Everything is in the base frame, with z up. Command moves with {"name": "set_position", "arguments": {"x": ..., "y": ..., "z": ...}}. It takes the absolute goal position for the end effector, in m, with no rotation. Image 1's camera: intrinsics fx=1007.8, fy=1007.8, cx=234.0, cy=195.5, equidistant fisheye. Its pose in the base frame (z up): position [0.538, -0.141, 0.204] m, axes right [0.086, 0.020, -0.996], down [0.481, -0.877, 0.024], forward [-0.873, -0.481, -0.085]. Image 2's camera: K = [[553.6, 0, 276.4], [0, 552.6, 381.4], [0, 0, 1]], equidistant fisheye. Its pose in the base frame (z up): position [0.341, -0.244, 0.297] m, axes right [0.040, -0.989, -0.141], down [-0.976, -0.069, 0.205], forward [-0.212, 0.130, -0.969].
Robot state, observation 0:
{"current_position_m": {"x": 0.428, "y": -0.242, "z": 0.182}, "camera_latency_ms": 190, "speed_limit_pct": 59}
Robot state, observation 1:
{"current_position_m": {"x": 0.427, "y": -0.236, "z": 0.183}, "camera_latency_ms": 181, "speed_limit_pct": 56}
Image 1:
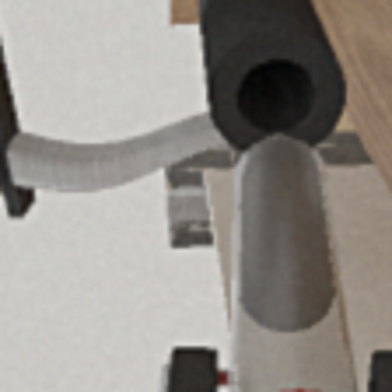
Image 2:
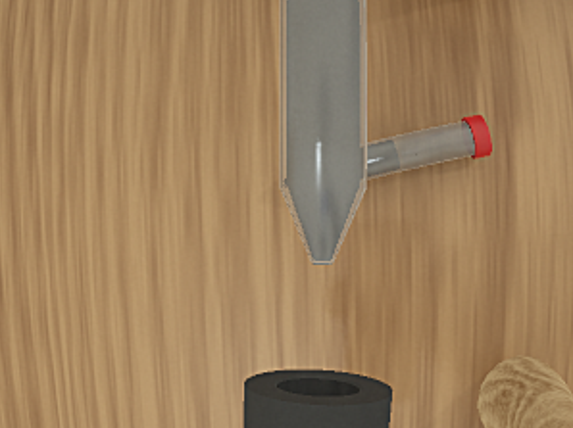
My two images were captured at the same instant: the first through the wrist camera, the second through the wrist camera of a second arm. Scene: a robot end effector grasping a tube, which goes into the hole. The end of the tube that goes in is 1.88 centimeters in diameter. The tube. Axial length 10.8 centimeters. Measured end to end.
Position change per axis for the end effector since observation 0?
{"x": -0.001, "y": 0.006, "z": 0.001}

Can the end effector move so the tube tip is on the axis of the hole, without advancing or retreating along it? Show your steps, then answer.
Now at {"x": 0.427, "y": -0.236, "z": 0.183}
Move by {"x": 0.000, "y": -0.001, "z": -0.003}
x: 0.427 + 0.000 = 0.427
y: -0.236 - 0.001 = -0.237
z: 0.183 - 0.003 = 0.180
Answer: {"name": "set_position", "arguments": {"x": 0.427, "y": -0.237, "z": 0.180}}
